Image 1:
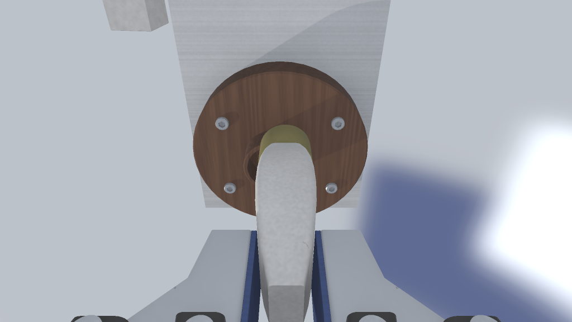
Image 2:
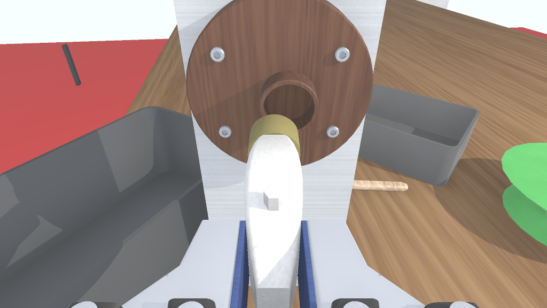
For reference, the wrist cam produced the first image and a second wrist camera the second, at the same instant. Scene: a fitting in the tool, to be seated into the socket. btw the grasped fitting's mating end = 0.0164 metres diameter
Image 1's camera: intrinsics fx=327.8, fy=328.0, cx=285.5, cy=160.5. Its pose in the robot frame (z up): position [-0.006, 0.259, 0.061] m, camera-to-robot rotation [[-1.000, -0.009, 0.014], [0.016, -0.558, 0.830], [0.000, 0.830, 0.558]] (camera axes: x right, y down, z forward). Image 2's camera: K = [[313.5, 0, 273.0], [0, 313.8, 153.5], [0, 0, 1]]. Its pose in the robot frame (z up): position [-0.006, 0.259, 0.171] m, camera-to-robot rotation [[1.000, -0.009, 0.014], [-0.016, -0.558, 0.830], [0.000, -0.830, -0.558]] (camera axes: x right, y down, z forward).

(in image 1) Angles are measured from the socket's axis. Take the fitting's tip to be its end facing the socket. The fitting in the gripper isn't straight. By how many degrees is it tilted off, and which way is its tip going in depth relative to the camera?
3°, tip away from the camera

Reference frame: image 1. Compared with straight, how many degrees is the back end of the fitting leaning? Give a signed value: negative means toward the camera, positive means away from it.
-3°

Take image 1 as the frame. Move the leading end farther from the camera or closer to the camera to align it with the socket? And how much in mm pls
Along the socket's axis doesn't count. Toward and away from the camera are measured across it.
farther, 9.4 mm

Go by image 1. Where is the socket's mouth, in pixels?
(271, 168)

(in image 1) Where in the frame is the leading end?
(285, 146)

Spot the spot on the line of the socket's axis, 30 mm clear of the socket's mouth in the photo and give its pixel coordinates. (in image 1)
(267, 232)

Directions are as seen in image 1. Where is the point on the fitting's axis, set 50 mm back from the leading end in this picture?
(286, 266)

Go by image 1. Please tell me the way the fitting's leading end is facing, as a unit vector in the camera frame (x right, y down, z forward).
[0.00, -0.52, 0.86]

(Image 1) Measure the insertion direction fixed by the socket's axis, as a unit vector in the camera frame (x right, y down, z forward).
[0.00, -0.56, 0.83]

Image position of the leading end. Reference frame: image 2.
(274, 134)

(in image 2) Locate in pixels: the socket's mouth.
(288, 109)

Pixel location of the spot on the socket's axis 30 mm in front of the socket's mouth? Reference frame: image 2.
(293, 162)

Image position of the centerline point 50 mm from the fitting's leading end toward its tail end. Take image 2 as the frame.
(273, 263)

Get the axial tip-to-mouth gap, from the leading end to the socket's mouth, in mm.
0.5 mm

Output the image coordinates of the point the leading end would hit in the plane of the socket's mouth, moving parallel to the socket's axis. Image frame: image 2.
(274, 133)

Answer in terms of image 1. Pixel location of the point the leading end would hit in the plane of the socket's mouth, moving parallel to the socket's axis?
(285, 145)

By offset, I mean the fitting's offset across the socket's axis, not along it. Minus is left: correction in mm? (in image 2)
5.3 mm

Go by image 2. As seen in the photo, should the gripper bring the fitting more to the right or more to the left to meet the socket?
It should bring it more to the right.

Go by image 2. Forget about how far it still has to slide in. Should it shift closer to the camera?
Yes

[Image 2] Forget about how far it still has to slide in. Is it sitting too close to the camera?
No
